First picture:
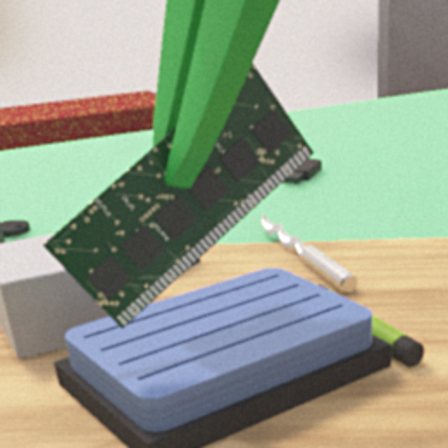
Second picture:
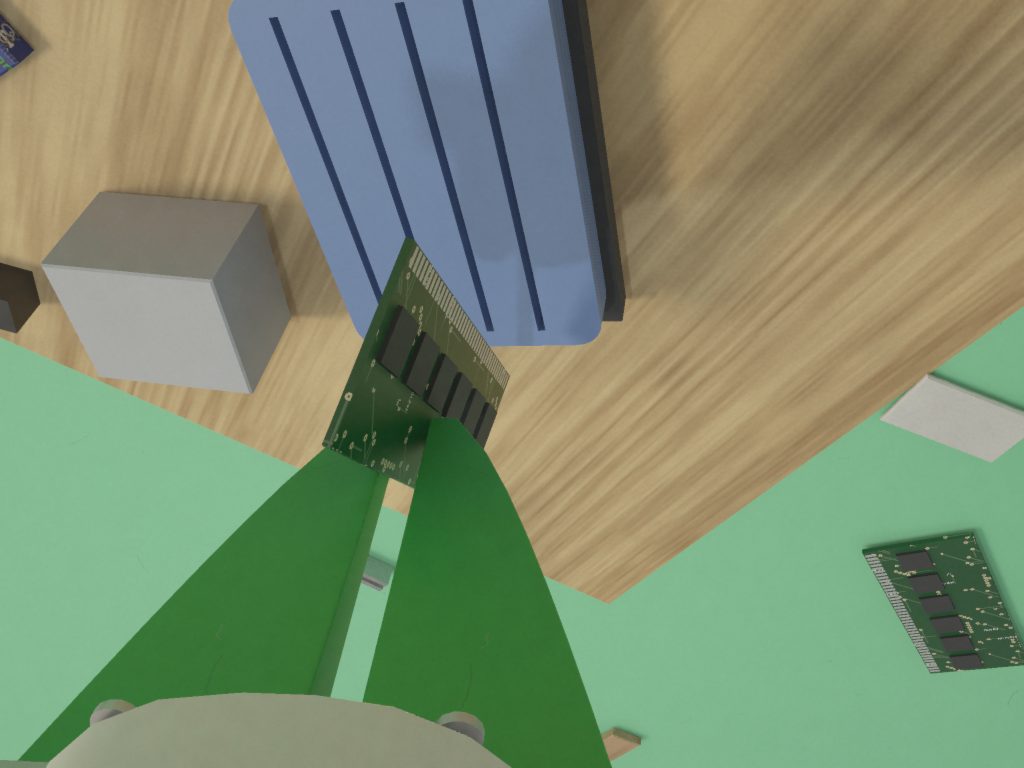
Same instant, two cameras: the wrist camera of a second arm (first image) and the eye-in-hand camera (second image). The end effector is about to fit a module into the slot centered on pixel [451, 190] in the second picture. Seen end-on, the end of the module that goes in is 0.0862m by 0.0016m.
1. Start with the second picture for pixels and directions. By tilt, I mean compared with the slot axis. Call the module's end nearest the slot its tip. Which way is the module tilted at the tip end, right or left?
Right

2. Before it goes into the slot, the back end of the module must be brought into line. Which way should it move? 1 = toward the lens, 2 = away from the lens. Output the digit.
1

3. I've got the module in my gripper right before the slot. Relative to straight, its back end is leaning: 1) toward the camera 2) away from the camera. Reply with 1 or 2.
2

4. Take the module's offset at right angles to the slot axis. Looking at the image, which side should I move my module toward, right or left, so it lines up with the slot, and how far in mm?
Left, 12.6 mm
